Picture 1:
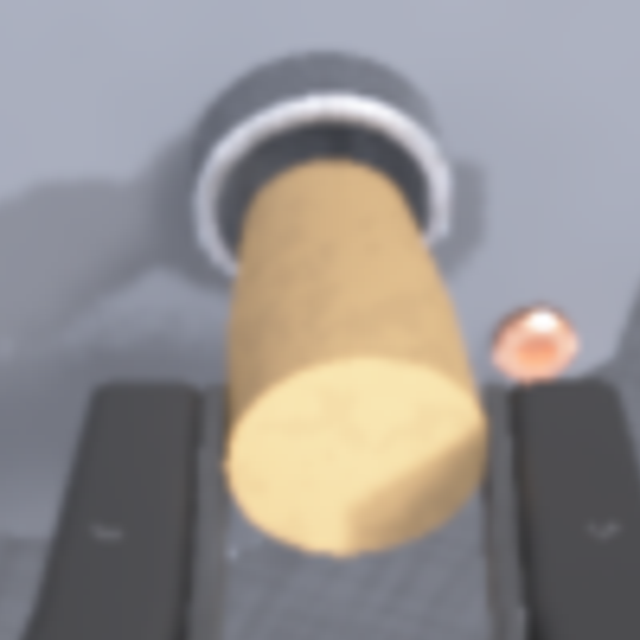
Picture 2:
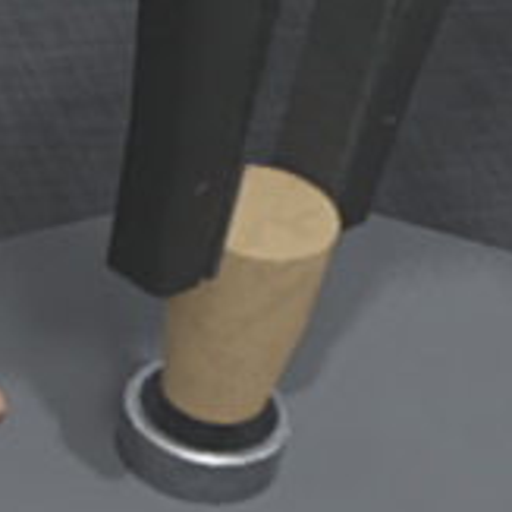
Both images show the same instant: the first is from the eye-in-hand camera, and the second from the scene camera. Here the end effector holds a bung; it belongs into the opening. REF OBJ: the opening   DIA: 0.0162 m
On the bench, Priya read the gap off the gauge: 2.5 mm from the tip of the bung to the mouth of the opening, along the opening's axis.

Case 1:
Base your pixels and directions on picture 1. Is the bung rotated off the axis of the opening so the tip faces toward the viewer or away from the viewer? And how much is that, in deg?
0°
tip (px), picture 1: (326, 229)
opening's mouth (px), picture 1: (324, 208)
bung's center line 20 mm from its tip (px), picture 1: (352, 412)
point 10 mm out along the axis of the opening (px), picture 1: (336, 293)
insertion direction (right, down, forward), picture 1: [-0.11, -0.58, 0.81]
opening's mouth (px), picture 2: (208, 406)
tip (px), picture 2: (213, 388)
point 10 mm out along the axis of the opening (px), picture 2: (227, 336)
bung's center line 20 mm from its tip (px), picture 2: (252, 245)
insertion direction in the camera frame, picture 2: [-0.08, 0.69, 0.72]
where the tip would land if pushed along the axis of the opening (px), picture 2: (208, 405)
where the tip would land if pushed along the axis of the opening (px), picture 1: (323, 208)
